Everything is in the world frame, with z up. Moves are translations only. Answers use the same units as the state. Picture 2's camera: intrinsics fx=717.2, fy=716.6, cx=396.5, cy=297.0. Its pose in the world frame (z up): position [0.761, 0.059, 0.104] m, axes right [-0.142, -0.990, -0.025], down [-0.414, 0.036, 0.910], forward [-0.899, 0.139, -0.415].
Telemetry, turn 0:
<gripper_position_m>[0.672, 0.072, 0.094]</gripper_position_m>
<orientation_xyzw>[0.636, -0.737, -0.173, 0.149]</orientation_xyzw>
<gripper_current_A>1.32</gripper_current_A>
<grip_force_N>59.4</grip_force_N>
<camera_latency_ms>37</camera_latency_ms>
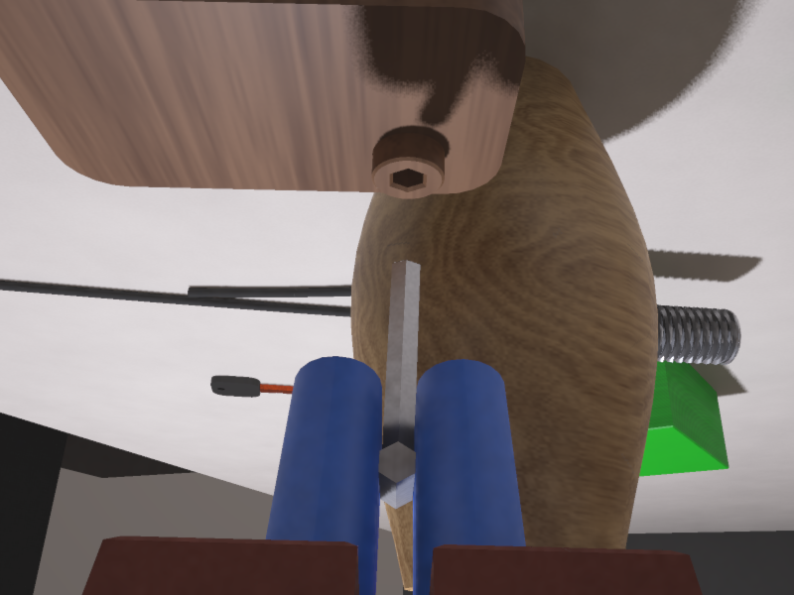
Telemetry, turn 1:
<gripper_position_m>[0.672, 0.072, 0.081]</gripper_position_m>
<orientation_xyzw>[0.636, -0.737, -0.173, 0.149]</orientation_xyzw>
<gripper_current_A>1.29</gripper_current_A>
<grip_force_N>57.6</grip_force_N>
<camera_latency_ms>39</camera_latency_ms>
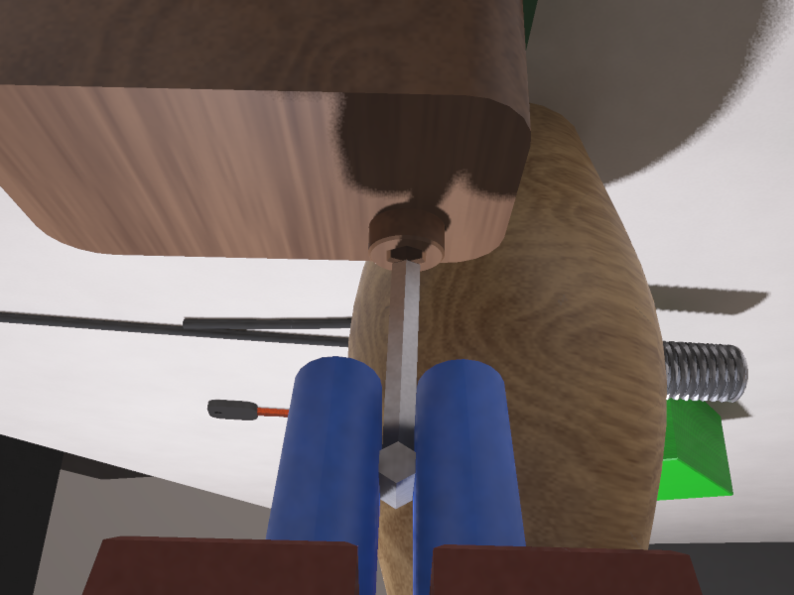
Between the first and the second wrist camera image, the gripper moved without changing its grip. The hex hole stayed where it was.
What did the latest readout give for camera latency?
39 ms

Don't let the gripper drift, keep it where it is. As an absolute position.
[0.672, 0.072, 0.081]
